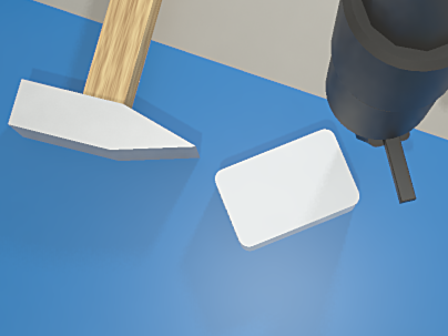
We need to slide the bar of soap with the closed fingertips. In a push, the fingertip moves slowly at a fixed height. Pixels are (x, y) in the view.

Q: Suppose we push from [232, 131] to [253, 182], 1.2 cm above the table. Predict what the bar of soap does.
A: It slides, and turns counterclockwise by about 20° (seen from above).
